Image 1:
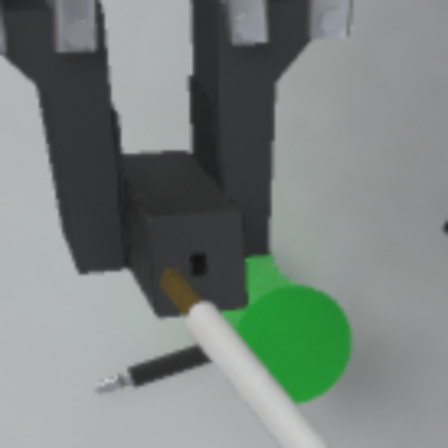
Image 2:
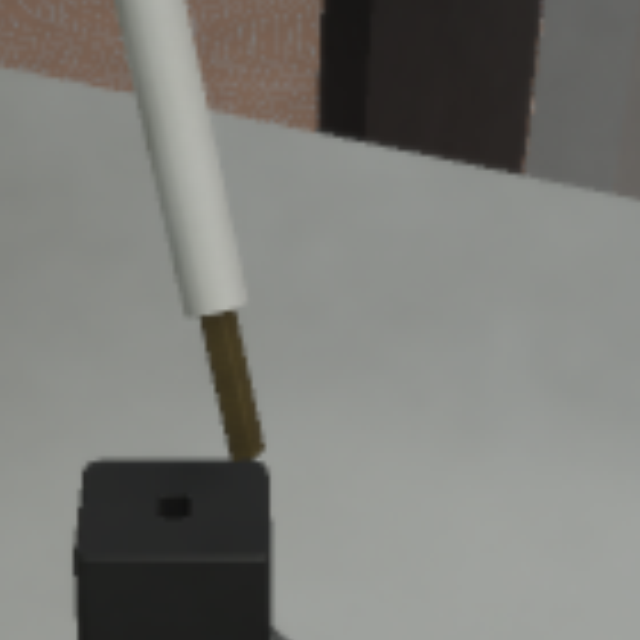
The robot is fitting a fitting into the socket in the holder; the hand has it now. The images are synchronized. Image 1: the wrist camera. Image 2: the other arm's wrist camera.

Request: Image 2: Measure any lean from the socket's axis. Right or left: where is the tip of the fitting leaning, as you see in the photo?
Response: right
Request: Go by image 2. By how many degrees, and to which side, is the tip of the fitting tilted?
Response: 12.5° to the right
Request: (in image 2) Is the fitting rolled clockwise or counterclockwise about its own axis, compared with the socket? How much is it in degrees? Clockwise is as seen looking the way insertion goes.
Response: Hard to tell from this view: probably between 25.0° clockwise and 13.0° counterclockwise. I'd look again from closer, or from another side.
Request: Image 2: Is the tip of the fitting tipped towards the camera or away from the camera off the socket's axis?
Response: towards
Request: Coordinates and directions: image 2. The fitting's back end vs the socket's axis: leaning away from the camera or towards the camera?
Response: away
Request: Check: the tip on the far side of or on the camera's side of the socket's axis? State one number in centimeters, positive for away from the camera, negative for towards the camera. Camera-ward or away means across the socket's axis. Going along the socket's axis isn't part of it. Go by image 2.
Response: 0.0
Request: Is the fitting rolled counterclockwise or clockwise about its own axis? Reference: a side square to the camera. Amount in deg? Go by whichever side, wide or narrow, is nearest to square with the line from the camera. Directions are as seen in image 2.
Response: Hard to tell from this view: somewhere between 42.0° clockwise and 9.0° counterclockwise. A closer look or another angle would help.
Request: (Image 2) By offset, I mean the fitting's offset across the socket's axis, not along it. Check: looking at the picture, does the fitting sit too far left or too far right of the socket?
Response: Too far right
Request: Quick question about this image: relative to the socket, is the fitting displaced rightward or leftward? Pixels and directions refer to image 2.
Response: It's displaced rightward.
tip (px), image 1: (168, 277)
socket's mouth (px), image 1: (199, 265)
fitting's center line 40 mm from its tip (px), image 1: (281, 418)
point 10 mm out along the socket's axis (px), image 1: (212, 283)
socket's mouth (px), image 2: (174, 505)
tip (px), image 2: (248, 455)
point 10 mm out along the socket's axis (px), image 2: (172, 398)
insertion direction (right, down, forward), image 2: [0.00, 0.80, 0.60]
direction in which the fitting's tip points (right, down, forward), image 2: [0.22, 0.91, 0.35]
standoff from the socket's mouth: 0.5 cm
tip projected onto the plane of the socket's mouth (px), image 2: (247, 506)
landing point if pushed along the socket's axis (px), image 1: (162, 268)
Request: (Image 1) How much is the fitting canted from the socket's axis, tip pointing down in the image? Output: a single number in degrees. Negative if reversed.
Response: -15.7
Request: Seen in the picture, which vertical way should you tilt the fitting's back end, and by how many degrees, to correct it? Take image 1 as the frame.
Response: Up, 15.7°
